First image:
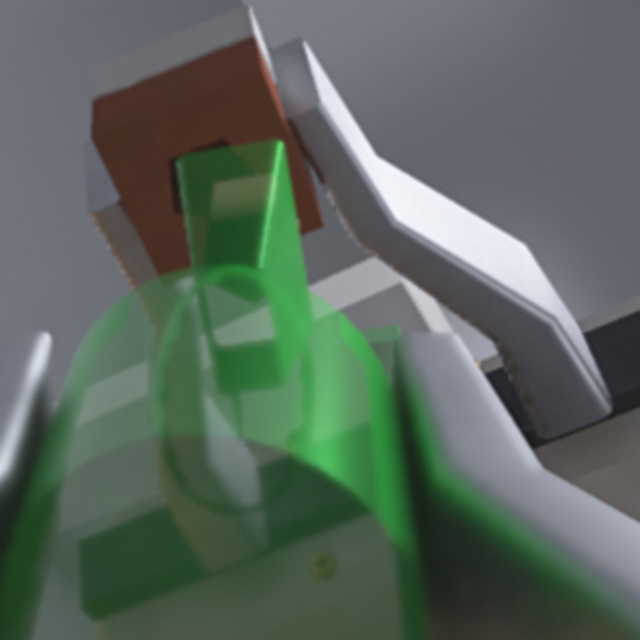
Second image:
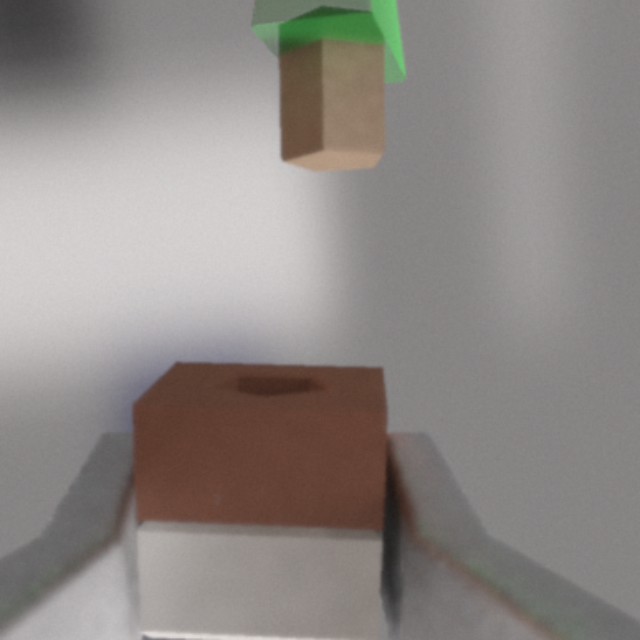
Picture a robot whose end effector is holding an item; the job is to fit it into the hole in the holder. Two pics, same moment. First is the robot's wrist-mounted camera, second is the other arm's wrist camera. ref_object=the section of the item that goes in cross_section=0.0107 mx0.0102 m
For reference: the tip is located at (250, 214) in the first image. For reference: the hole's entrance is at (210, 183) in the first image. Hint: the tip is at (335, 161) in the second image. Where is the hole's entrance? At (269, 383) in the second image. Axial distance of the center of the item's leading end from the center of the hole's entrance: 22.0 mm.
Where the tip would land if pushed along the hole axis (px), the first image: (237, 131)
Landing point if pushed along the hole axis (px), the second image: (329, 375)
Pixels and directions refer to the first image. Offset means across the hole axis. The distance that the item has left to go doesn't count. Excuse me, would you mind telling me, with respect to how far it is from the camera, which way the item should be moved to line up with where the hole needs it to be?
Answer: Farther from the camera
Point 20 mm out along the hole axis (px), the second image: (272, 181)
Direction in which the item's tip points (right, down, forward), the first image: [0.07, -0.46, 0.89]
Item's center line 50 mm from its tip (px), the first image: (232, 417)
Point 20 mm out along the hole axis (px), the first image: (219, 261)
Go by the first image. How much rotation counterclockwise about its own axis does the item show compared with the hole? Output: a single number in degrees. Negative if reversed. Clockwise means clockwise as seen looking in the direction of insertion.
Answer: -10.6
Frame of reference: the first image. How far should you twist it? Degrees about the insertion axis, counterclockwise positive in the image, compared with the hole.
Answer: +10.6
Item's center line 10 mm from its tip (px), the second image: (334, 60)
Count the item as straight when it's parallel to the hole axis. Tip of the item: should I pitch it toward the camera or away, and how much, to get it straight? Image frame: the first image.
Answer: Toward, 9.7°
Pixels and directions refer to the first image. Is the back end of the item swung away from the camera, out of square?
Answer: No
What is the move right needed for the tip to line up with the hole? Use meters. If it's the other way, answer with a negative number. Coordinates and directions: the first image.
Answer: -0.004
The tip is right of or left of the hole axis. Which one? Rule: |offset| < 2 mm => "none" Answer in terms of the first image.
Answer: Right
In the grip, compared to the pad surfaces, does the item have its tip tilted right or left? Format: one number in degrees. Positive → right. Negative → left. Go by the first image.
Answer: 2.6
